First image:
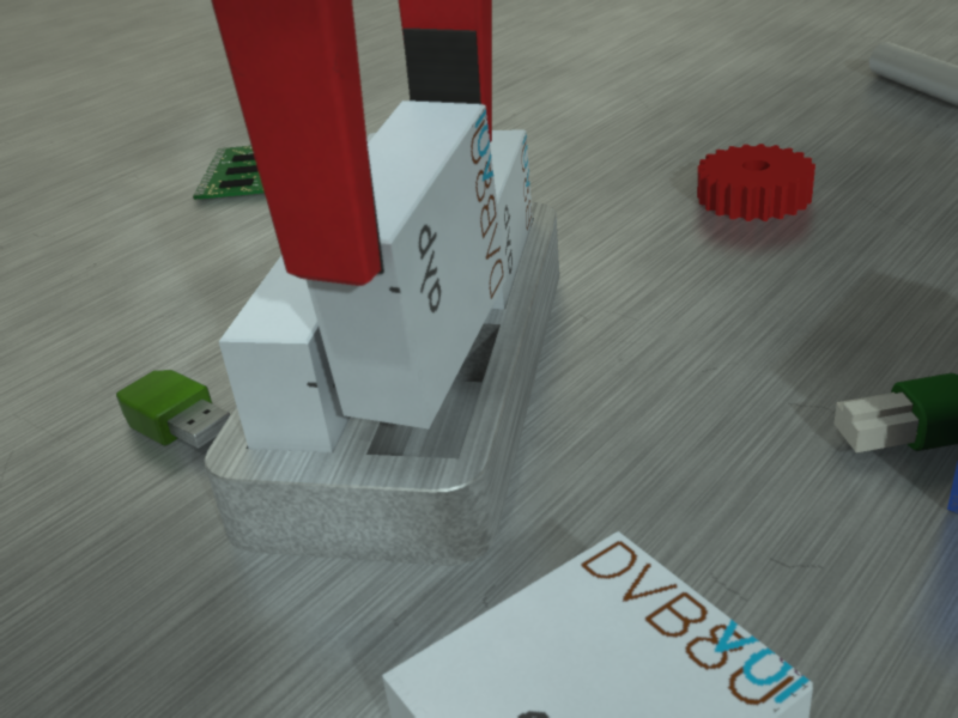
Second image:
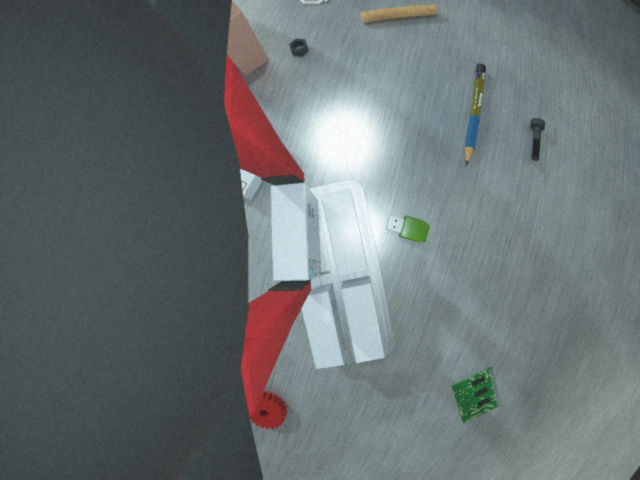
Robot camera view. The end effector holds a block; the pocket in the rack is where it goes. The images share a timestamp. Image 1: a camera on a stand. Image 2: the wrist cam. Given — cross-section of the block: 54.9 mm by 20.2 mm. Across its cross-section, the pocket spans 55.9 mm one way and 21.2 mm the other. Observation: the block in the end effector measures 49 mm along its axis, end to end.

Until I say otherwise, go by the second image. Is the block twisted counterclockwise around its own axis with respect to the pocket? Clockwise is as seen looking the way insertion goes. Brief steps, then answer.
Across its leading end, its midline runs from (304, 202) to (307, 276)
Matched to the pocket, that would run from (299, 203) to (313, 275)
So it's rolled about 9° clockwise
Answer: no
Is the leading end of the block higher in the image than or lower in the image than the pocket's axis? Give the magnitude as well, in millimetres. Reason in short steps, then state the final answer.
Leading end at (305, 238), pocket at (308, 240)
Gap along the axis ≈ 12.4 mm
Pushed straight in, it lands at (308, 238)
Its miss has a component of 1.9 px toward the top of the picture
Scale that way ≈ 1.31 px/mm
Offset = 1.9 / 1.31 = 1.5 mm
Answer: higher, 1.5 mm
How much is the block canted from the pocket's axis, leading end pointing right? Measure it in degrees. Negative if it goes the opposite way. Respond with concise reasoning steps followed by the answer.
Leading end at (305, 238)
30 mm back along its center line: (296, 234)
If it were straight, that would be at (297, 240)
The difference has a component of 1.2 px left
At about 1.58 px/mm, that's 1.2 / 1.58 = 0.8 mm
Its rear end leans asin(0.8 / 30) = 2° that way, so its leading end points right
Answer: 2
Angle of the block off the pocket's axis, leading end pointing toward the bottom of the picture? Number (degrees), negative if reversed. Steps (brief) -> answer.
Leading end at (305, 238)
30 mm back along its center line: (296, 234)
If it were straight, that would be at (297, 240)
The difference has a component of 5.6 px toward the top of the picture
At about 1.62 px/mm, that's 5.6 / 1.62 = 3.5 mm
Its rear end leans asin(3.5 / 30) = 7° that way, so its leading end points toward the bottom of the picture
Answer: 7
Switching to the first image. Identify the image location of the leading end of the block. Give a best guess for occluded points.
(430, 344)
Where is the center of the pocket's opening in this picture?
(439, 383)
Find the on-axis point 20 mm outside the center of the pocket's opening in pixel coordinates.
(429, 313)
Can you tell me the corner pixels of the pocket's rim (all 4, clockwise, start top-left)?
(423, 322), (500, 324), (458, 458), (366, 454)
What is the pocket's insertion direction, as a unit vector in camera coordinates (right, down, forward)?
[0.09, 0.83, 0.55]
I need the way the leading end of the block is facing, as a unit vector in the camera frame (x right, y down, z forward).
[0.11, 0.76, 0.64]
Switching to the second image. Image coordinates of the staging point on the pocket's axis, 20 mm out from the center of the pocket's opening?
(304, 241)
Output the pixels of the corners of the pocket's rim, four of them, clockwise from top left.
(288, 207), (314, 201), (330, 273), (303, 278)
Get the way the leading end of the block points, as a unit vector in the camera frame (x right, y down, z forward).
[0.15, 0.08, 0.99]
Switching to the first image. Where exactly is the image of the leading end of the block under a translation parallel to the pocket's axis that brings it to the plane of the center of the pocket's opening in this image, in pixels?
(436, 387)
